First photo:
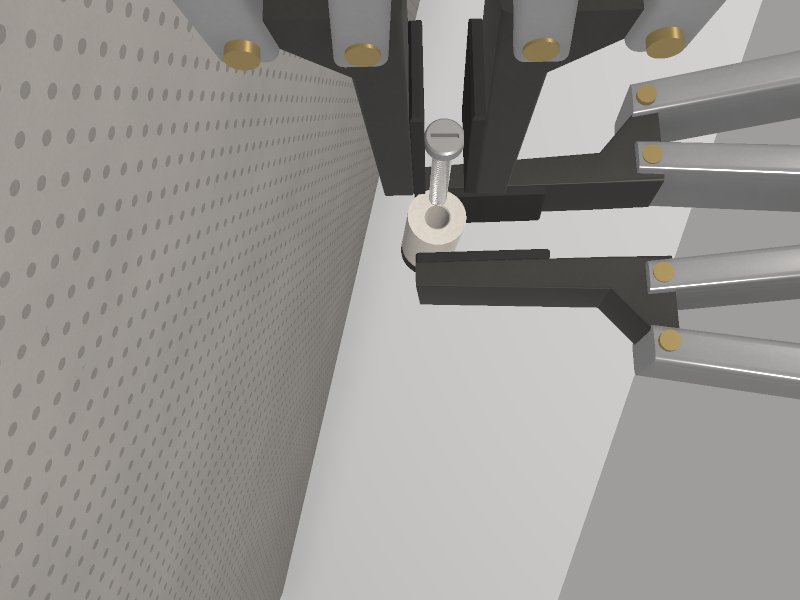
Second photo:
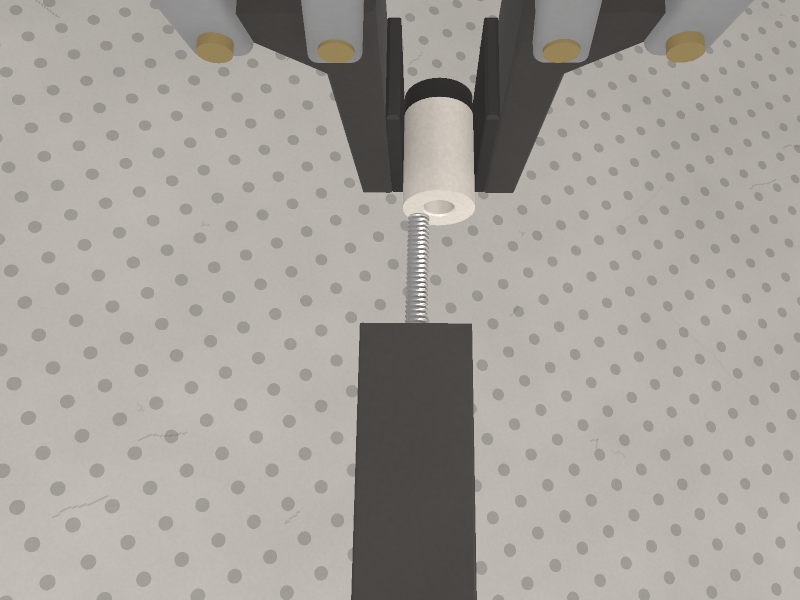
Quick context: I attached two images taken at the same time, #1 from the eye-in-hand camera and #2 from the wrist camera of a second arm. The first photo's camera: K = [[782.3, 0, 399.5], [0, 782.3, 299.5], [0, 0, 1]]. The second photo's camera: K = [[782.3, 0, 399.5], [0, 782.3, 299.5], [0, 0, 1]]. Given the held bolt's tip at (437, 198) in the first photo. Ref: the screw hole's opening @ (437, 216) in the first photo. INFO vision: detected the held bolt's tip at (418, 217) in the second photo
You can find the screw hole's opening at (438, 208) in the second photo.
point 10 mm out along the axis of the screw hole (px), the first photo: (442, 199)
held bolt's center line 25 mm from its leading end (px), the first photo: (443, 146)
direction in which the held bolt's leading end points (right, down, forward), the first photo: [0.00, 0.27, 0.96]
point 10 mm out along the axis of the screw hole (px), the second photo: (439, 258)
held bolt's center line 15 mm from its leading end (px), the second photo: (416, 295)
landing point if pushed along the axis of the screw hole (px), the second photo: (418, 208)
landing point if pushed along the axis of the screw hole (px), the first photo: (436, 201)
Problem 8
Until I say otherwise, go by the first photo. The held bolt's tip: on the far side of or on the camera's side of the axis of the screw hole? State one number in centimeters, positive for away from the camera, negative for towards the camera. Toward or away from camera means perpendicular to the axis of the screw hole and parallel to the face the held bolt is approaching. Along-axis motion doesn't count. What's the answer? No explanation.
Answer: 0.35
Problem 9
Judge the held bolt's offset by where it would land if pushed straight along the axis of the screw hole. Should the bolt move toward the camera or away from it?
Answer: toward
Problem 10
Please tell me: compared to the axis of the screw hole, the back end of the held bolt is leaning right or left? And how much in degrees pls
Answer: left, 4°
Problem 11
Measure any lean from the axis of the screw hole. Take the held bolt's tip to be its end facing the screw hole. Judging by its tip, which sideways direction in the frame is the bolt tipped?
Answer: Right
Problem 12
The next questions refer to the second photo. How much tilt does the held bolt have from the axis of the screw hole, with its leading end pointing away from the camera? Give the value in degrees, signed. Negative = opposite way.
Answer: -4
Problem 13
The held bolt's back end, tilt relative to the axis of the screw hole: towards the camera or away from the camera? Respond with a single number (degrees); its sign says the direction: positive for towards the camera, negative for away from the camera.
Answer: -4
